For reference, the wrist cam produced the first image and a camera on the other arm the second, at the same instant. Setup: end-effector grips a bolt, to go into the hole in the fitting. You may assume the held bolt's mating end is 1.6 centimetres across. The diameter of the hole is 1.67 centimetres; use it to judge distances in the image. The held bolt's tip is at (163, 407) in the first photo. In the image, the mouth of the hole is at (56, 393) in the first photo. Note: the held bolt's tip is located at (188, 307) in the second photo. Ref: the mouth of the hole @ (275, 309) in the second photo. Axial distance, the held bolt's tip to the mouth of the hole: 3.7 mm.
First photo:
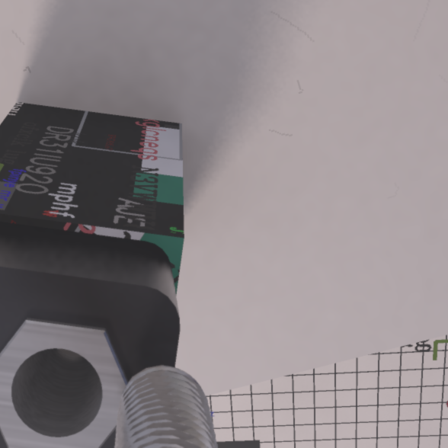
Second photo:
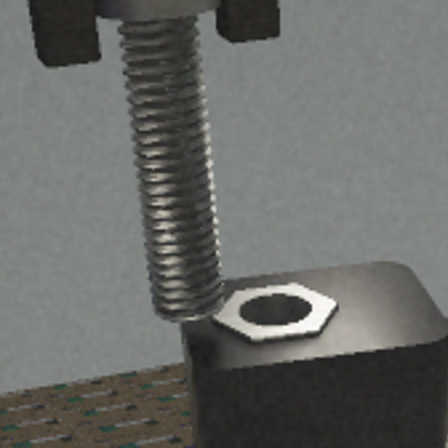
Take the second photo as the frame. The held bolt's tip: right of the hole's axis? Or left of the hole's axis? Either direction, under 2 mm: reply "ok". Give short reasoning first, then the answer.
Leading end at (188, 307), hole at (275, 309)
Gap along the axis ≈ 3.7 mm
Pushed straight in, it lands at (190, 323)
Its miss has a component of 85.8 px left
Scale that way ≈ 4.52 px/mm
Offset = 85.8 / 4.52 = 19.0 mm
=> Left

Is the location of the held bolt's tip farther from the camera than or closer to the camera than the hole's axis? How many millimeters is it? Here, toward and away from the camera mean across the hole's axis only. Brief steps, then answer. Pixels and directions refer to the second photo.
The second photo: leading end at (188, 307), hole at (275, 309)
The first photo: leading end at (163, 407), hole at (56, 393)
Let g be the gap along the axis, d the offset away from the second photo's camera, and s the offset to the right in the second photo
s ≈ -19.0 mm
In the second photo it looks 1.5 mm out along the axis: 0.9 g + 0.44 d + 0.02 s = 1.5
In the first photo it looks -3.2 mm out along the axis: 0.39 g + 0.92 d + 0.08 s = -3.2
Solving: g = 3.8 mm, d = -3.4 mm
=> Closer, 3.4 mm
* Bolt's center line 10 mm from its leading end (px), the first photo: (164, 432)
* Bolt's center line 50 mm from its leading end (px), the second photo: (163, 74)
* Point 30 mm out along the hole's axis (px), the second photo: (267, 180)
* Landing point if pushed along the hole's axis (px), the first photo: (162, 399)
